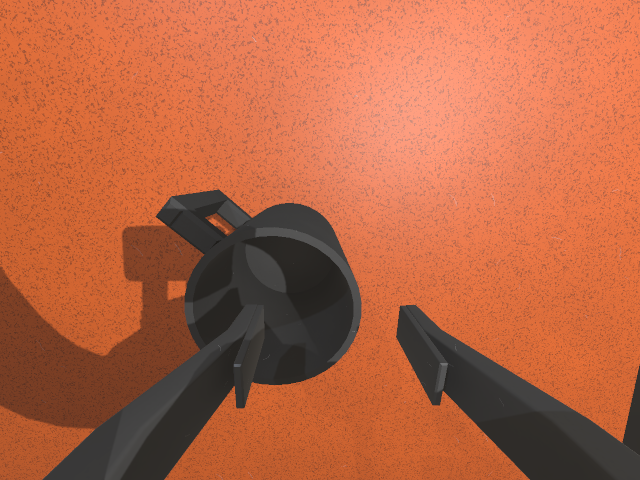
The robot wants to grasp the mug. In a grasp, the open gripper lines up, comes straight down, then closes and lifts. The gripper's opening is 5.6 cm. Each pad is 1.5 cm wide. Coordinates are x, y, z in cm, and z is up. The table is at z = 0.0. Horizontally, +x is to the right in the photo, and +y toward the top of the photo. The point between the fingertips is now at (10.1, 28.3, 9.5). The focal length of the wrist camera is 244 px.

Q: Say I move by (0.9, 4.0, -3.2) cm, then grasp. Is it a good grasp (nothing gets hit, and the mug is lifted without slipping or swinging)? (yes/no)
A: no

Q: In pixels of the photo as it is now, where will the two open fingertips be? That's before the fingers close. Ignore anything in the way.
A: (289, 213) and (399, 216)

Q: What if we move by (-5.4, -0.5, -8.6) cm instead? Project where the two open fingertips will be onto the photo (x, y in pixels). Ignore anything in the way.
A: (213, 262) and (288, 263)

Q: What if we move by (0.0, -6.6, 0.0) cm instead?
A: (272, 442) and (386, 440)
